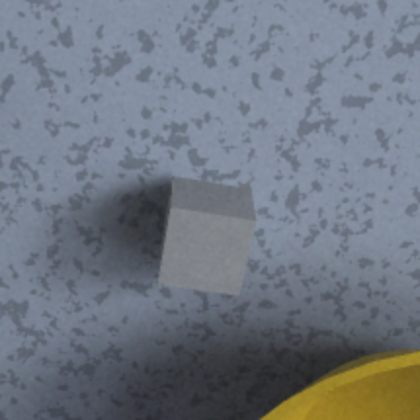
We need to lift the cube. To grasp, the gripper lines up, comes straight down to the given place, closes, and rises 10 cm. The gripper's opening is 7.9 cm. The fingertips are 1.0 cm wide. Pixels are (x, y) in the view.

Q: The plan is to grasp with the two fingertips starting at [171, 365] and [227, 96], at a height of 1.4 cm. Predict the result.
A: It's held firmly, and lifts cleanly.
